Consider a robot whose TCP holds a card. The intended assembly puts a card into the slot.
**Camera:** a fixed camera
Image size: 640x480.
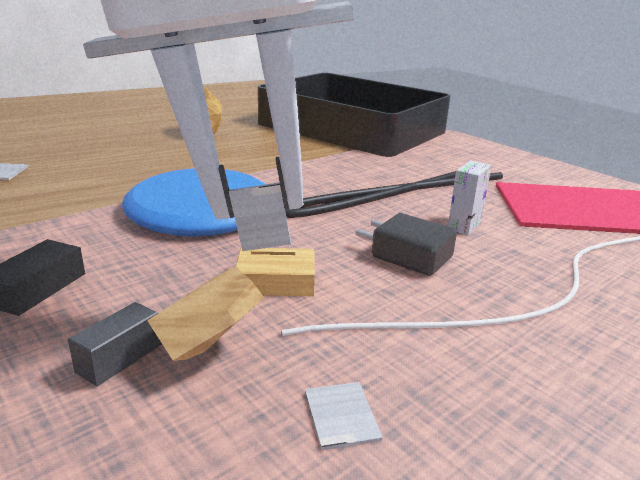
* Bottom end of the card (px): [266, 247]
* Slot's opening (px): [273, 253]
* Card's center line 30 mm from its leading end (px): [255, 190]
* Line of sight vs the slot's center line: 62°
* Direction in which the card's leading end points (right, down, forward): [0.13, 0.88, 0.45]
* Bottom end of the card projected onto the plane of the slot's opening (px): [267, 288]
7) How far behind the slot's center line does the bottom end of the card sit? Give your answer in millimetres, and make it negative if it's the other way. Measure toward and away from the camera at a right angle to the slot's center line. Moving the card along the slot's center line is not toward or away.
-38.4
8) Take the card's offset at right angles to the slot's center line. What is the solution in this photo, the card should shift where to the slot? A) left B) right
B
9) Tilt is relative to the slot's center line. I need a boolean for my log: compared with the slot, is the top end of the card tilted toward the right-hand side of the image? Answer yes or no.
no
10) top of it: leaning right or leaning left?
left
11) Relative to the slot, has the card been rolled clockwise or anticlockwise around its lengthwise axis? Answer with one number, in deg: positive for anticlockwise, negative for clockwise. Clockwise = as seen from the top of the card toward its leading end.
1
